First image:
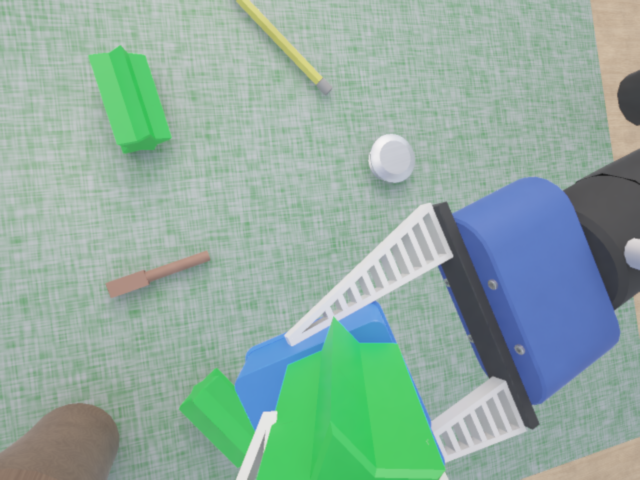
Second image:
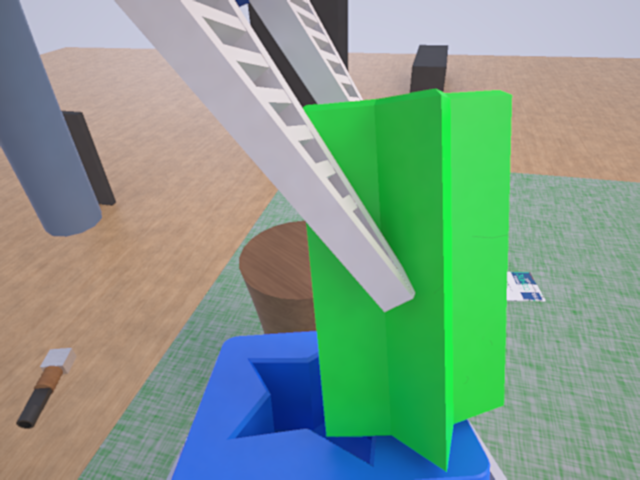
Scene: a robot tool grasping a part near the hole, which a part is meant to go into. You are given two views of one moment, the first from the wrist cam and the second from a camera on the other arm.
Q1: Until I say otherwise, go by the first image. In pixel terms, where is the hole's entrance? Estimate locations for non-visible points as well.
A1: [340, 424]

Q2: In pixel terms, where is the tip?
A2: [345, 369]

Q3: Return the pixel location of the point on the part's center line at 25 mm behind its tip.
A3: [347, 403]

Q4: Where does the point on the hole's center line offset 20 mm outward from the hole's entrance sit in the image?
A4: [341, 455]

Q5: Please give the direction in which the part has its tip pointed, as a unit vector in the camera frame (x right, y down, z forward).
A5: [0.04, -0.13, 0.99]

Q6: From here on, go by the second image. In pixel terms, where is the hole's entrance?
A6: [325, 387]

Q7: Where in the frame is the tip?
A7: [407, 406]

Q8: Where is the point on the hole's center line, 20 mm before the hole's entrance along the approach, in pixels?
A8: [321, 322]

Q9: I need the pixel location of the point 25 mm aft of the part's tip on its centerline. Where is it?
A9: [403, 315]

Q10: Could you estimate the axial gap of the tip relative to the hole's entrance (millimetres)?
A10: 1 mm

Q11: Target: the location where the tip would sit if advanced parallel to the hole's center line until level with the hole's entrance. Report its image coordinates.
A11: [407, 409]

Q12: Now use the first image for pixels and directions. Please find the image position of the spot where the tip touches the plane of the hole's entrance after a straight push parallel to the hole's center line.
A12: [345, 368]

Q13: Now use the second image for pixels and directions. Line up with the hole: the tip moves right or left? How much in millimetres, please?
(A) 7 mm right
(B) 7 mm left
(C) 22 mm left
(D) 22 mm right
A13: C

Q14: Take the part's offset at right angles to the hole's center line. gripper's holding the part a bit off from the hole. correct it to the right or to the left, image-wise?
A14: to the left

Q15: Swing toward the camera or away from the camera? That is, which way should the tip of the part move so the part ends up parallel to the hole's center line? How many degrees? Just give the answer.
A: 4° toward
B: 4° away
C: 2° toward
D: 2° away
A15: D

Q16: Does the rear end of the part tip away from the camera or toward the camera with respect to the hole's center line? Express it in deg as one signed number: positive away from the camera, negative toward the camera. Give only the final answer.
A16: 2

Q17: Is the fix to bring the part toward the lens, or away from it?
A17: Away from the lens, 9 mm.

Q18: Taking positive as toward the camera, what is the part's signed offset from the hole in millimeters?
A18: +9 mm

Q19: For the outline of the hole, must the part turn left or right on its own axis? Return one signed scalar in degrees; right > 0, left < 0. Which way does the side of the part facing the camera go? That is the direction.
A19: 11

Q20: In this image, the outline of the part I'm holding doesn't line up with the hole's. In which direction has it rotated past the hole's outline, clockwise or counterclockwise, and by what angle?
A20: Clockwise, 11°.

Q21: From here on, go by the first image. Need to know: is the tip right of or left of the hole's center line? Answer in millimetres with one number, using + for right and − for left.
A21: 4

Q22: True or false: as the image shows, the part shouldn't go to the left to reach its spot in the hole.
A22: False
